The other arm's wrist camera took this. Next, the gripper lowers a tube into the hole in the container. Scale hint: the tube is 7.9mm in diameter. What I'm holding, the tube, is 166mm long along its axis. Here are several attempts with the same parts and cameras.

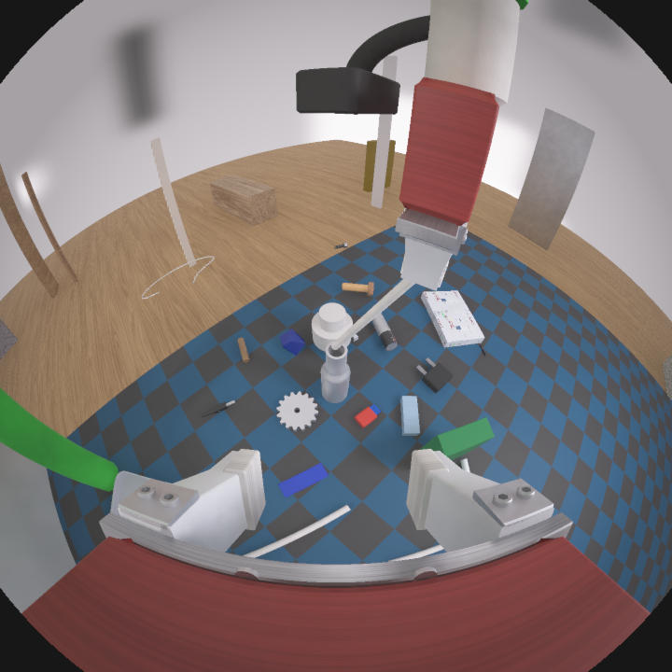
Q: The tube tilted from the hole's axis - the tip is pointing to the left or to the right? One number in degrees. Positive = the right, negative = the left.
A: -24.0
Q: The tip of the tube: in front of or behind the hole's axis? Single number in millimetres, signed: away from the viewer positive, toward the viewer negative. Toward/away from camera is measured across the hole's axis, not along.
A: +1.0
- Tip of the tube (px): [334, 346]
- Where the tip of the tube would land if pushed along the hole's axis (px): [334, 349]
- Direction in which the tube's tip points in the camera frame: [-0.42, 0.40, 0.81]

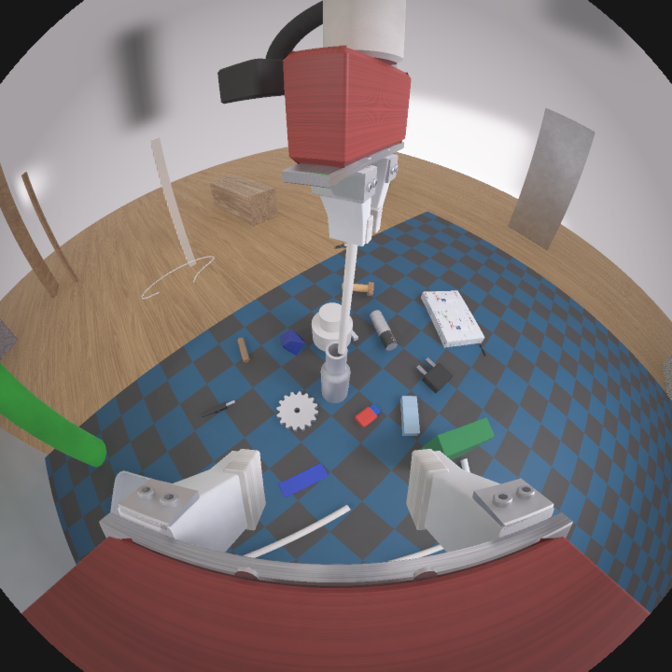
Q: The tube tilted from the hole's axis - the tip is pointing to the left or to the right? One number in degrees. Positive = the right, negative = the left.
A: -1.3
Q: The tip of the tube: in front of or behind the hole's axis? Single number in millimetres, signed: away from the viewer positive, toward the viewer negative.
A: -2.5
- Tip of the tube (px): [341, 351]
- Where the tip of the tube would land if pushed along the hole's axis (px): [341, 352]
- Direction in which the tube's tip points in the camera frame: [-0.05, 0.63, 0.77]

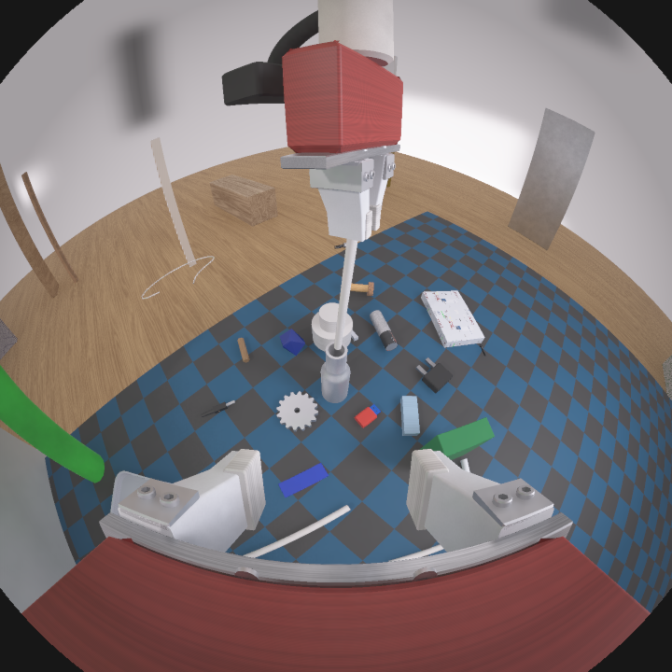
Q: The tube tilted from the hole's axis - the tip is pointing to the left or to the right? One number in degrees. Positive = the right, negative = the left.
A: -3.1
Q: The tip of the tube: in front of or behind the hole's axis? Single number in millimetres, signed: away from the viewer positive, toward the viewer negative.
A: +1.9
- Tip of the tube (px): [337, 346]
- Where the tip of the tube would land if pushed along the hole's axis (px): [337, 348]
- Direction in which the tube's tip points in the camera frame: [-0.08, 0.61, 0.79]

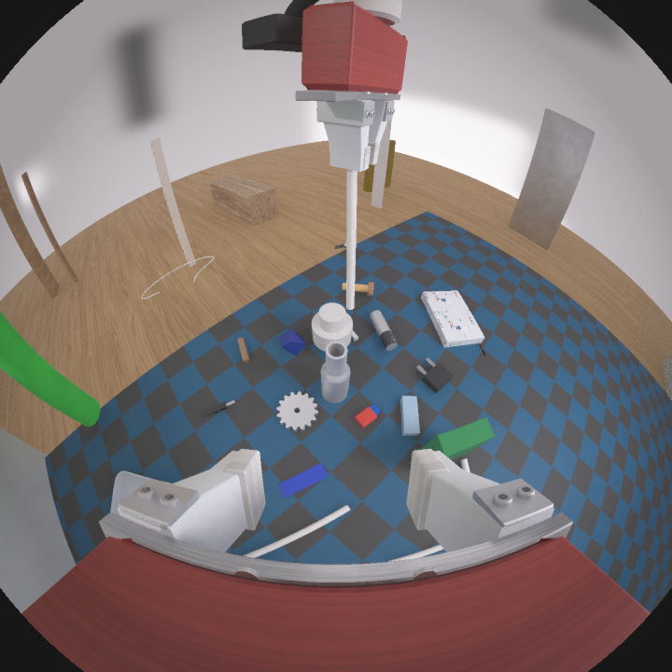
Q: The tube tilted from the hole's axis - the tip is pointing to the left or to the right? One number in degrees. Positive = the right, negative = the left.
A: +2.8
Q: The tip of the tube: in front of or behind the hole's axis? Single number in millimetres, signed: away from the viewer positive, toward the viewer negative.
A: +24.1
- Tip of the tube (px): [350, 307]
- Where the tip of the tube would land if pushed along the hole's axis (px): [347, 333]
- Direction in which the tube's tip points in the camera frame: [0.02, 0.72, 0.69]

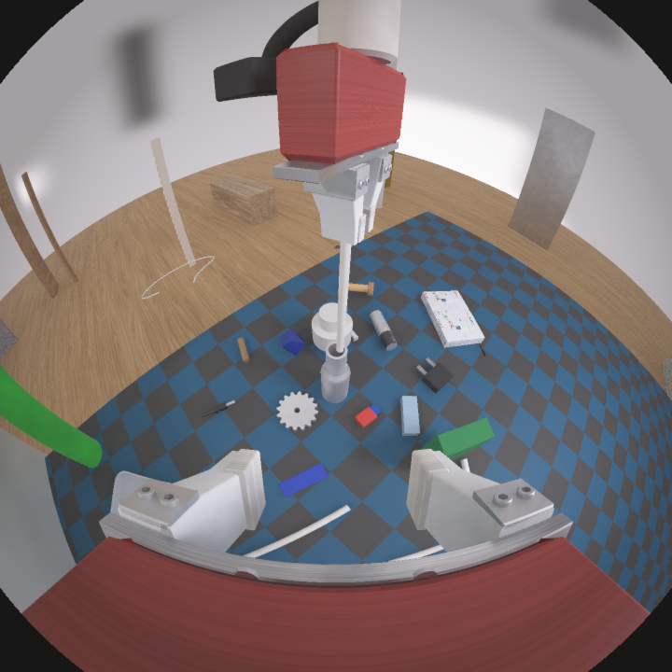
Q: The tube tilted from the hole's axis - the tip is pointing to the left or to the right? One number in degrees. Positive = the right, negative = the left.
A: +0.1
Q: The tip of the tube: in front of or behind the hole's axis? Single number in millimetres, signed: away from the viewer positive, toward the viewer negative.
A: -0.9
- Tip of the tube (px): [339, 349]
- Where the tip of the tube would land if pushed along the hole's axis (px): [339, 350]
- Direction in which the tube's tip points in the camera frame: [-0.02, 0.62, 0.78]

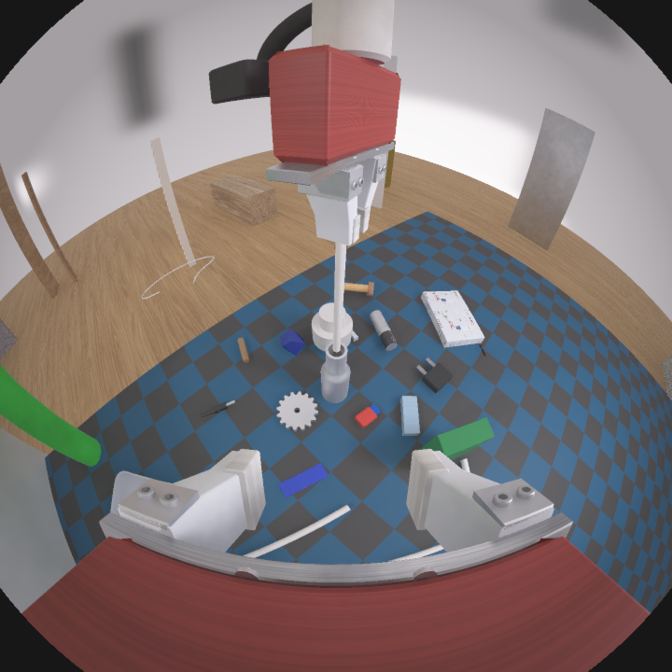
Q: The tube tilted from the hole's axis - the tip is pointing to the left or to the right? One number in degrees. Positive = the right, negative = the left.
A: 0.0
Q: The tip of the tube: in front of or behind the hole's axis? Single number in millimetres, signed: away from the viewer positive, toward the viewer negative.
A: 0.0
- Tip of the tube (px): [336, 349]
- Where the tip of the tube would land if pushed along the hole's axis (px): [336, 350]
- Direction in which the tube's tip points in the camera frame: [-0.02, 0.62, 0.78]

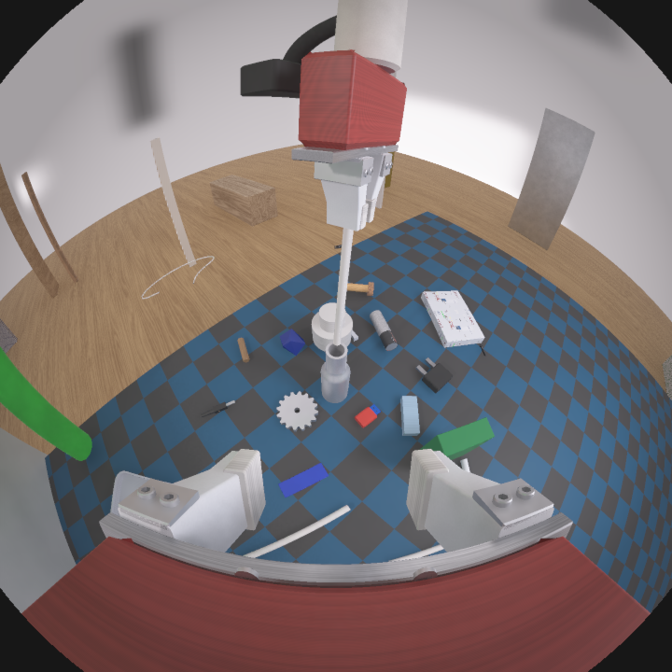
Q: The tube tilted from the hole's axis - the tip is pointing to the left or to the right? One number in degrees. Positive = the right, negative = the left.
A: -2.2
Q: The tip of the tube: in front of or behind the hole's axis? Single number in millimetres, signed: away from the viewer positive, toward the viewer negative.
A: +8.2
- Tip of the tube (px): [336, 342]
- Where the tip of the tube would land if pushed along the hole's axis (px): [336, 343]
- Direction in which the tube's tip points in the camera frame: [-0.06, 0.67, 0.74]

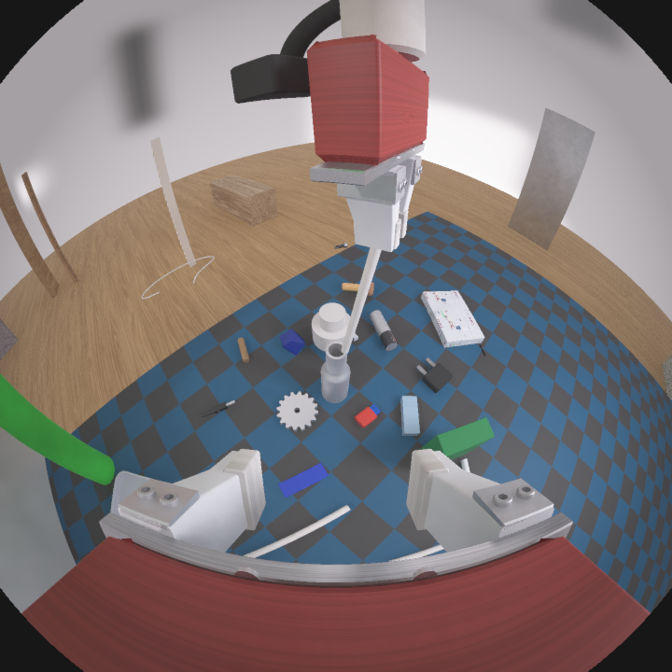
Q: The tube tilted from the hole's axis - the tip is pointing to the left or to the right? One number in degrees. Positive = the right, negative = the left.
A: -6.7
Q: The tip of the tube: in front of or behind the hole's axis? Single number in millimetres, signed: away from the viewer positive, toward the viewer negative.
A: -4.4
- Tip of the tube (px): [344, 350]
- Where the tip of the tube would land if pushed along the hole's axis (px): [344, 353]
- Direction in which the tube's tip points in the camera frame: [-0.14, 0.58, 0.81]
